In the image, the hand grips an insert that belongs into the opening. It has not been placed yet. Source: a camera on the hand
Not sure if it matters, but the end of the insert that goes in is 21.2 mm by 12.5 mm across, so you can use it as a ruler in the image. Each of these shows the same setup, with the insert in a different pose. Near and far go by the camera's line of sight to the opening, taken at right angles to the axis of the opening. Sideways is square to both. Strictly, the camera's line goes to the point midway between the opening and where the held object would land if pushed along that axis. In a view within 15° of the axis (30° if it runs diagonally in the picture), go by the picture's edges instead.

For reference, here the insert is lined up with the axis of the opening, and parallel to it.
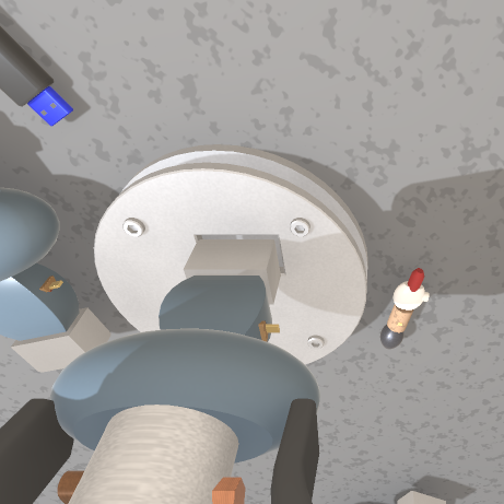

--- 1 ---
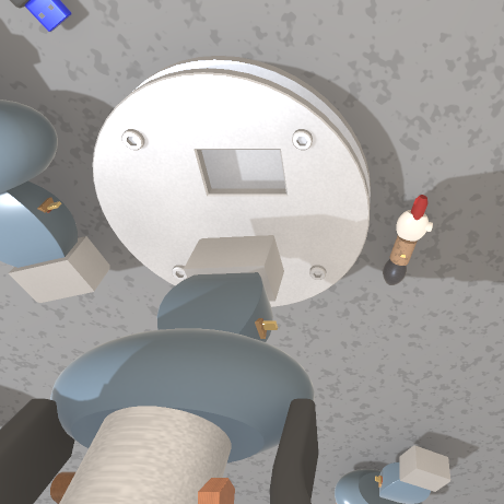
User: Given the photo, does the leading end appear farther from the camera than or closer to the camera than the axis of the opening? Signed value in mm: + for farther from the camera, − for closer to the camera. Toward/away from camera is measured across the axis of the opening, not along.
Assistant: 16
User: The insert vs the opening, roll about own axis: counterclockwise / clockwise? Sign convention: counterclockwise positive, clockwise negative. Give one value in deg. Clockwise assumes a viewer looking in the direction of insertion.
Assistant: 5
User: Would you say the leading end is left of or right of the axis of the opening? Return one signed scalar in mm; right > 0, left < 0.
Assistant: 8
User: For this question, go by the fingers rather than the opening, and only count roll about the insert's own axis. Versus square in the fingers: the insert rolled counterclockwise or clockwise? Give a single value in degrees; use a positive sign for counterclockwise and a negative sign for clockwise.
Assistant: 5
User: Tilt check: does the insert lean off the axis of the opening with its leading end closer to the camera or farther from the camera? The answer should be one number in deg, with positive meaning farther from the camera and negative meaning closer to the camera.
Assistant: -2
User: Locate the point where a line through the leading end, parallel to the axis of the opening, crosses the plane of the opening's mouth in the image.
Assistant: (253, 226)
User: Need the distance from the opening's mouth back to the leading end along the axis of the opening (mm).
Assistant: 14
